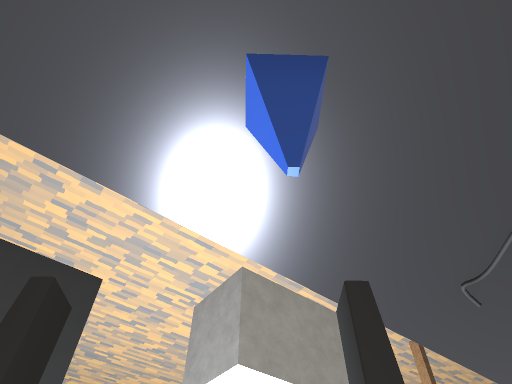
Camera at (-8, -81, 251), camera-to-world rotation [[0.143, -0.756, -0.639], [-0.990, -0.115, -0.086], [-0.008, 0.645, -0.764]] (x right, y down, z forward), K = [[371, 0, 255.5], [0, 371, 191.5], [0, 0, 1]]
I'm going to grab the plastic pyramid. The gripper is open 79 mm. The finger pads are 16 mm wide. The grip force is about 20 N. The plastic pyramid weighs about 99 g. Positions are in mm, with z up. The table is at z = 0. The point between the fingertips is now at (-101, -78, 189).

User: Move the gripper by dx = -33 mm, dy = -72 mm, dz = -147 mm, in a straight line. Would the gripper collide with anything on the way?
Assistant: Yes
